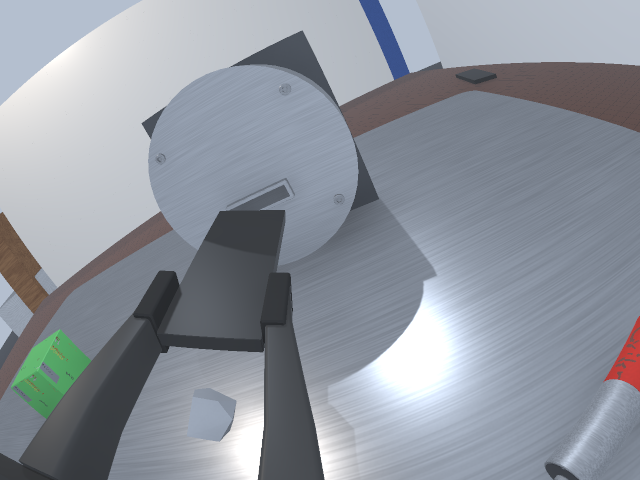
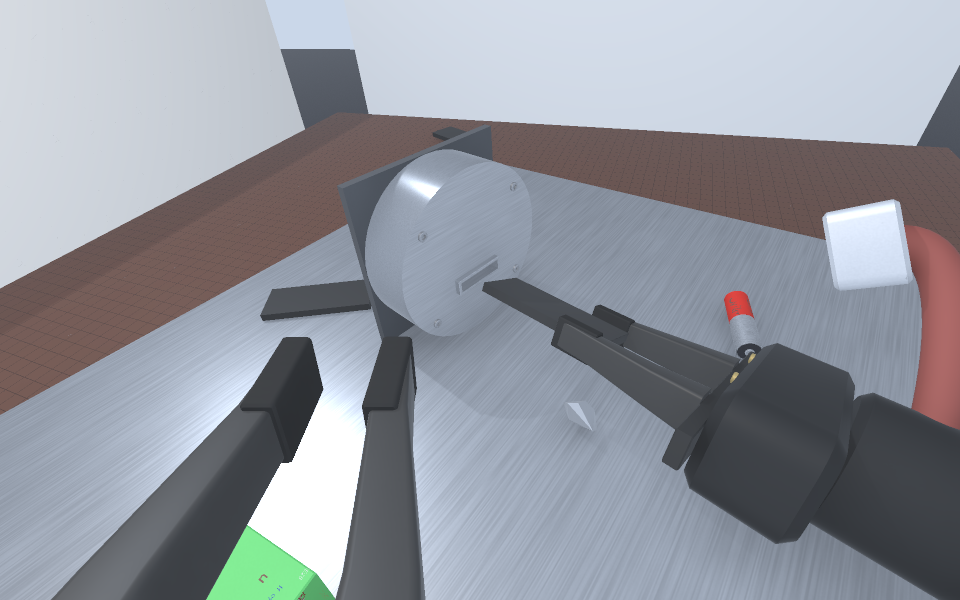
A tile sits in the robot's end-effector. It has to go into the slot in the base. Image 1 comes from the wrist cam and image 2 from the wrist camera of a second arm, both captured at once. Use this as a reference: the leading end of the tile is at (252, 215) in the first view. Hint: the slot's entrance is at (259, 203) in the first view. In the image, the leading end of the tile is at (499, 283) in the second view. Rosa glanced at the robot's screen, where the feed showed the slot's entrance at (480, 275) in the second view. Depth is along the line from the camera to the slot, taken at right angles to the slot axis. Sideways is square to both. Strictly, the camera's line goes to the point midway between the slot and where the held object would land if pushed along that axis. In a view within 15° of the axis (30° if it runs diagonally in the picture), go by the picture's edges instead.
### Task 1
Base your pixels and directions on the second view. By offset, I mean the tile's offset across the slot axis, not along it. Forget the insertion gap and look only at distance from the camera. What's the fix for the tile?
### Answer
Move it away from the camera.

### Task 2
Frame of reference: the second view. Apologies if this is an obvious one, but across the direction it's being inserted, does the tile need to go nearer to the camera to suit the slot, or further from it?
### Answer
further

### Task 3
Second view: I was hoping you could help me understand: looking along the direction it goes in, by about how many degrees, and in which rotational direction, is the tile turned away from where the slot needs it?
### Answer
25° clockwise

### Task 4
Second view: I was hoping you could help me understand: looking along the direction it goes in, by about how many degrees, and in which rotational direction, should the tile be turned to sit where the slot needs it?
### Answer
25° counterclockwise

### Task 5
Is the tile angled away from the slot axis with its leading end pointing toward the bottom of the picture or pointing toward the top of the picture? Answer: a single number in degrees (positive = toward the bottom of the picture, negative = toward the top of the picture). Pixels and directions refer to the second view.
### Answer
0
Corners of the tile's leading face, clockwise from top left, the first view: (220, 210), (285, 209), (285, 220), (221, 220)
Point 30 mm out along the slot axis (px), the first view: (248, 231)
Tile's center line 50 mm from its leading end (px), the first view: (228, 281)
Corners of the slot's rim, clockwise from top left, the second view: (461, 283), (497, 259), (498, 268), (462, 292)
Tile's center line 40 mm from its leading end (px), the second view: (552, 311)
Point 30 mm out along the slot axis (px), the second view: (517, 294)
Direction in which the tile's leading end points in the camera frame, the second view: [-0.72, -0.40, 0.57]
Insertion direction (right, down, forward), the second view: [-0.73, -0.39, 0.57]
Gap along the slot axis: 16.2 mm
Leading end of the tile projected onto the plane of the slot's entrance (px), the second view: (480, 274)
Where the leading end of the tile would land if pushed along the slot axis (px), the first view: (257, 201)
